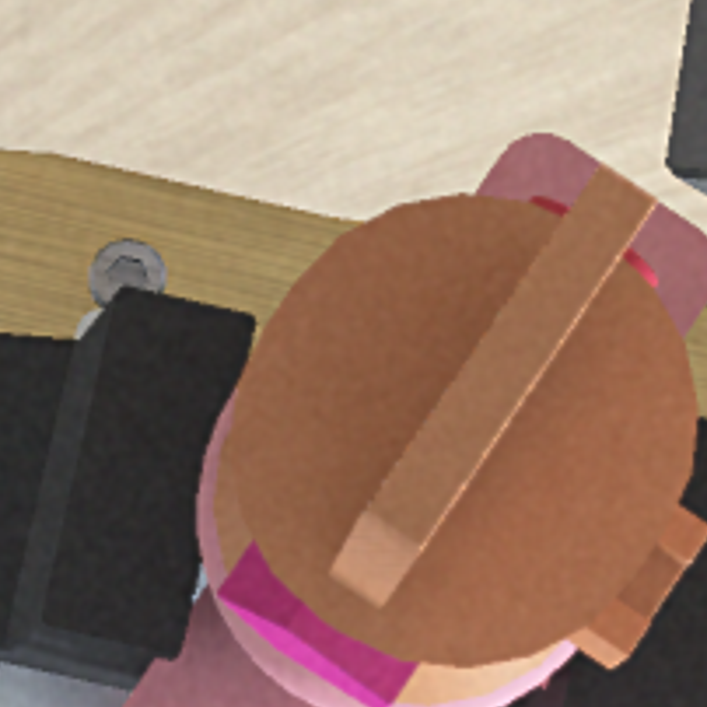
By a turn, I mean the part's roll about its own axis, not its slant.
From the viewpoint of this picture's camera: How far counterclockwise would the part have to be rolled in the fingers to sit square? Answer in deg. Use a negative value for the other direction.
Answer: 22
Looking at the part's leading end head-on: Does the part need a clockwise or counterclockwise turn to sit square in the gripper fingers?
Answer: Counterclockwise
